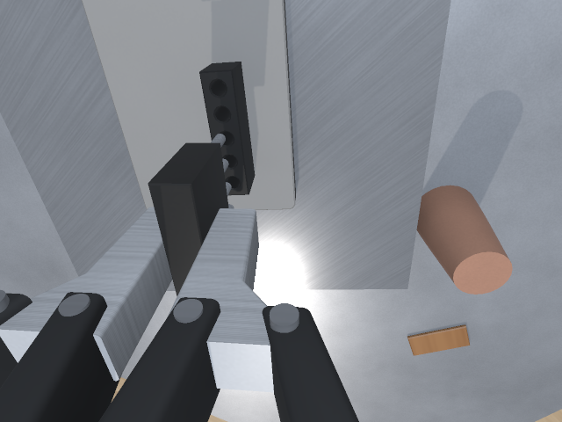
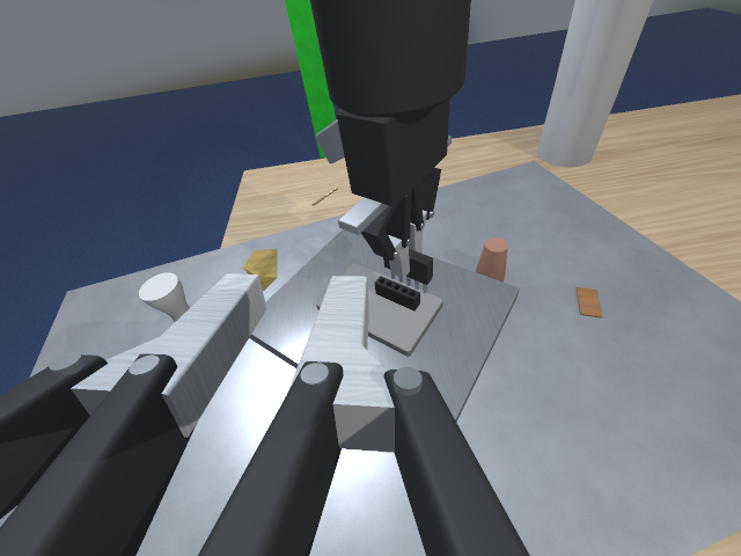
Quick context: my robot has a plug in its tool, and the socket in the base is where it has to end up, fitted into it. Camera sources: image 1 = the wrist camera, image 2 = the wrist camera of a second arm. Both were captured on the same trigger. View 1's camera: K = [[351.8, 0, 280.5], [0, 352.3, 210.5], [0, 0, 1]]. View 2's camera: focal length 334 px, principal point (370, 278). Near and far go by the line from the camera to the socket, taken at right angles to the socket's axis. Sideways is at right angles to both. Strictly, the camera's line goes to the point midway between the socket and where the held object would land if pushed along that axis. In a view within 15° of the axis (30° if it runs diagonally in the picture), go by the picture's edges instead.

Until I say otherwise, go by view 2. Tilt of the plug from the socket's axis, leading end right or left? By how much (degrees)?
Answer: Right, 1°

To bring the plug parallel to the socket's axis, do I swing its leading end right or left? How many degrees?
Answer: Left, 1°

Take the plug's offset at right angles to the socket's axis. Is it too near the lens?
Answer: Yes

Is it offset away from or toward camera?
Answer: Toward

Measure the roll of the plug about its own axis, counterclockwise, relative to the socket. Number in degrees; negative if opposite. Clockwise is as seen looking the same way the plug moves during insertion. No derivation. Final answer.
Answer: -2

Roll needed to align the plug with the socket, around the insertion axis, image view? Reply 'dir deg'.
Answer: ccw 2
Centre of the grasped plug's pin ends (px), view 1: (226, 186)
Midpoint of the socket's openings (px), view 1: (226, 139)
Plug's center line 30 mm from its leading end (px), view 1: (199, 241)
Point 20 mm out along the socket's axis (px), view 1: (211, 163)
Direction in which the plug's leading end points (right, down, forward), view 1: [0.10, -0.51, 0.85]
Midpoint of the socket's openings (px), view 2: (396, 287)
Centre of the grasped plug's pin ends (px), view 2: (408, 284)
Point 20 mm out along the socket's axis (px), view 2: (395, 271)
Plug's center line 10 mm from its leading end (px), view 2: (408, 277)
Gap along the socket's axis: 0.0098 m
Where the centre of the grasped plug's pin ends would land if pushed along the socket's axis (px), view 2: (409, 292)
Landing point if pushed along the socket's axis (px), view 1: (232, 173)

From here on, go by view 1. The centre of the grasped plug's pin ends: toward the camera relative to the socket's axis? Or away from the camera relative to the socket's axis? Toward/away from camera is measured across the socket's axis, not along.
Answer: Away

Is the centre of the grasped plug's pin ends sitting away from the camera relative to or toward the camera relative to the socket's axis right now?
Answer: Away

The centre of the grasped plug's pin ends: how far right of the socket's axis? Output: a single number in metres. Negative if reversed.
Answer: 0.0069

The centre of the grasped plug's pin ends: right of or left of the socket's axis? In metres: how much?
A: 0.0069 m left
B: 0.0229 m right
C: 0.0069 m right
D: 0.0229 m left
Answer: C
